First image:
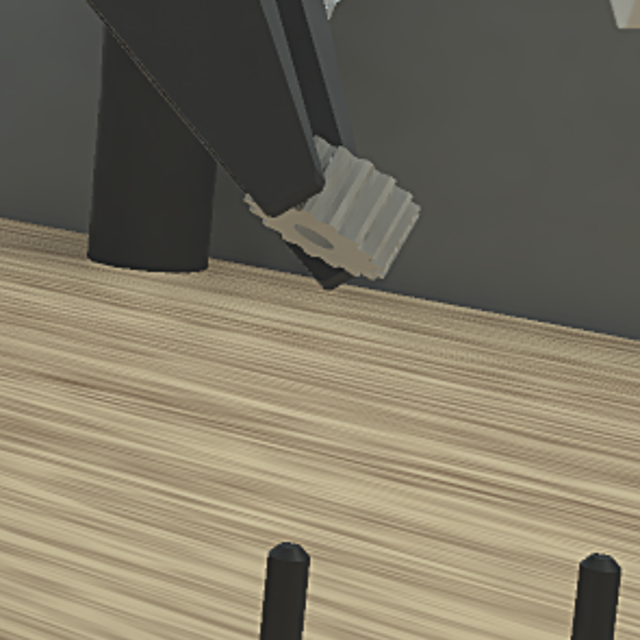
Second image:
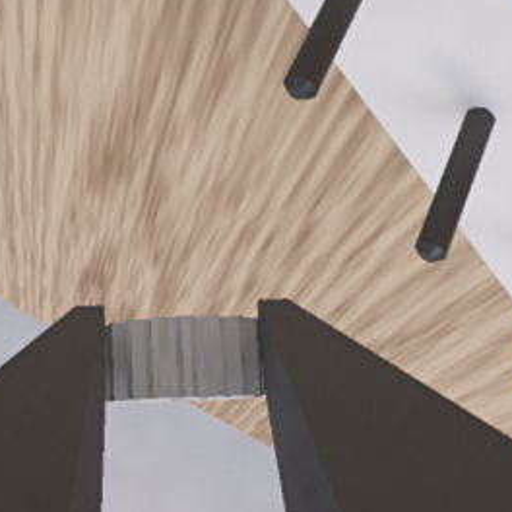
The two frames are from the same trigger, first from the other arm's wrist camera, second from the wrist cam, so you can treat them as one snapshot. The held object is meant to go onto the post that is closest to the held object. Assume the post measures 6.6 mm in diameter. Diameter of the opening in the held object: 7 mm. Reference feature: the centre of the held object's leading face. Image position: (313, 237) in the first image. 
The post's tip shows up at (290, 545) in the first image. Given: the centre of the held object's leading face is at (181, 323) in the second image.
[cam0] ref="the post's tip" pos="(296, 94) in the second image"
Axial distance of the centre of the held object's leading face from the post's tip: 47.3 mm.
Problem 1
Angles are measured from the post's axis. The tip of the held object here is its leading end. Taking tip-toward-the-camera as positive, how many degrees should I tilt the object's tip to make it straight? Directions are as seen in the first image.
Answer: -21 degrees

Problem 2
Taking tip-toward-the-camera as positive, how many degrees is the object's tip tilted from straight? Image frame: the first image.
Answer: 21 degrees

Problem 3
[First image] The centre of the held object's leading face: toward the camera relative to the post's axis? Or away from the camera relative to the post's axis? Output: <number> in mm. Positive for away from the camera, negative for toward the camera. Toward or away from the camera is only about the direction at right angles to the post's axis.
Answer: 0

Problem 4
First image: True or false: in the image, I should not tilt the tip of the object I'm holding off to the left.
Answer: True

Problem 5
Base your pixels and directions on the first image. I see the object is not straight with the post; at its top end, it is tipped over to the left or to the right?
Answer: It is tipped to the right.

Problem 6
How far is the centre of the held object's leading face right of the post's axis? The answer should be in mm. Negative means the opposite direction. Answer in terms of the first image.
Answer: -1
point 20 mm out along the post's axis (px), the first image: (303, 416)
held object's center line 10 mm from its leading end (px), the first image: (346, 181)
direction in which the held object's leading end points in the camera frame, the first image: [-0.51, 0.84, -0.20]
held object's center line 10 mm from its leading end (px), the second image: (185, 391)
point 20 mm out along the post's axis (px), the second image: (251, 184)
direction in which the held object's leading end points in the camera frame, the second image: [-0.03, -0.95, 0.31]
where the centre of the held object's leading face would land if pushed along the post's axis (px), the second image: (297, 90)
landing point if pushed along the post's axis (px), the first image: (283, 543)

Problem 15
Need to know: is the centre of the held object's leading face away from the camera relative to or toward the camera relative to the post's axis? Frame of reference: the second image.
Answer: toward

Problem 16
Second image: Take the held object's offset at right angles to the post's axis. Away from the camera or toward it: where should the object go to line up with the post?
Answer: Away from it
